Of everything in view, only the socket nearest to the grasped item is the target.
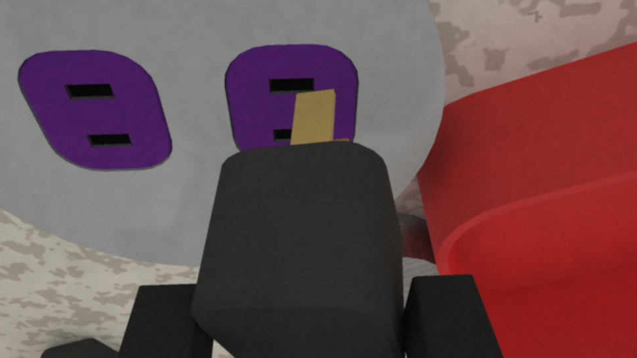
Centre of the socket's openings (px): [293, 111]
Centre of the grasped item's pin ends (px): [324, 118]
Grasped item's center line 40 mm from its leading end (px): [307, 346]
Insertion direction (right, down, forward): [-0.03, -0.74, 0.67]
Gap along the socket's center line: 9.1 mm
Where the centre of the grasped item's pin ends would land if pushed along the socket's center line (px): [322, 85]
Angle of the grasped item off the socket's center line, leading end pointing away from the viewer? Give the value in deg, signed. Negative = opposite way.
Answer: -6
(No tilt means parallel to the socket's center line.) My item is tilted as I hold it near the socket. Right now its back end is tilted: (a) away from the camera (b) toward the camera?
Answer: a
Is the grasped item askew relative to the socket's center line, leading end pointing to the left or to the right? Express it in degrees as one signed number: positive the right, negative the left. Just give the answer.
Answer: 6
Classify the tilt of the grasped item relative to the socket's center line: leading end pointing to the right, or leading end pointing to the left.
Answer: Right
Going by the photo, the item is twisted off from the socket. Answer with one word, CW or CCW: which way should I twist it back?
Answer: CW
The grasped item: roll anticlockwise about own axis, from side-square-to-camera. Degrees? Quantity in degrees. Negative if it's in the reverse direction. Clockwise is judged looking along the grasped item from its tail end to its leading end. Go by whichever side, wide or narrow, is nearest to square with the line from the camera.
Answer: 16
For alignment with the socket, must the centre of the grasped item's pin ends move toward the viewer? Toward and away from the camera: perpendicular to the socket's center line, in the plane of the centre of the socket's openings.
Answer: No
